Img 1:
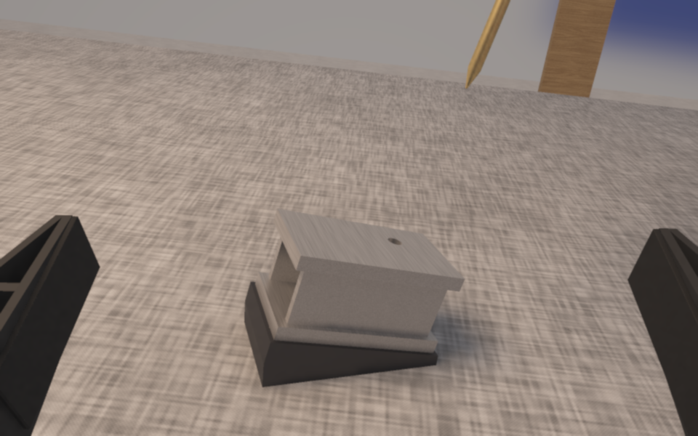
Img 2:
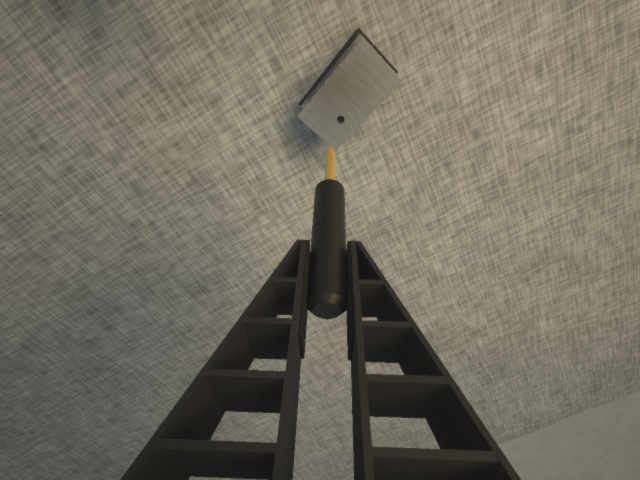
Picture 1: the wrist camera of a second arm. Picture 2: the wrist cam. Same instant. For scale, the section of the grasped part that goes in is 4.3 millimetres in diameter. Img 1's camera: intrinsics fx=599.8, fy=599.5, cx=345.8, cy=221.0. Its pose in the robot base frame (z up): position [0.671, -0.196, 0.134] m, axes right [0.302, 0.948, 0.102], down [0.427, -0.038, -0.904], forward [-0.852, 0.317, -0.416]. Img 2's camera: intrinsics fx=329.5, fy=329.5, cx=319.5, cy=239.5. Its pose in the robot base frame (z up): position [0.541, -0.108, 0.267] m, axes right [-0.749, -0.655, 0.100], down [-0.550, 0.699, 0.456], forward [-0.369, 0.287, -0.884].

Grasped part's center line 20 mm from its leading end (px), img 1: (491, 27)
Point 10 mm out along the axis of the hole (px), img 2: (340, 124)
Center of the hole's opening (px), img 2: (340, 119)
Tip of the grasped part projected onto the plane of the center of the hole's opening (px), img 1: (403, 250)
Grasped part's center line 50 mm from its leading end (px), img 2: (329, 207)
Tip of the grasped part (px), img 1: (466, 88)
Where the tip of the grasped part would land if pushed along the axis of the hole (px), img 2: (332, 113)
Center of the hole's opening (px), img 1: (394, 241)
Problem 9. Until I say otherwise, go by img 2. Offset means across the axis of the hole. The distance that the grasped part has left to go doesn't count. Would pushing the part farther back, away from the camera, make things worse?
No
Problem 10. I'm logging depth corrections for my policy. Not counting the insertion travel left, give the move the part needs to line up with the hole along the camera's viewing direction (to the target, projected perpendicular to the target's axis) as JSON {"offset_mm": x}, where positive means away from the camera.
{"offset_mm": 4.3}
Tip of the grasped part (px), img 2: (330, 146)
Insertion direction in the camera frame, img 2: [0.04, -0.60, 0.80]
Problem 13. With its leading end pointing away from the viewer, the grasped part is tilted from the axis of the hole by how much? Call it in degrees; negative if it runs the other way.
-7.8
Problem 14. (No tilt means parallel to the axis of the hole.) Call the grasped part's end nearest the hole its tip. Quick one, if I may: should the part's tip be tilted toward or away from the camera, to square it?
Away
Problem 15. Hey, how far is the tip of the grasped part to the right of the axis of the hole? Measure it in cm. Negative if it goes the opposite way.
-0.56
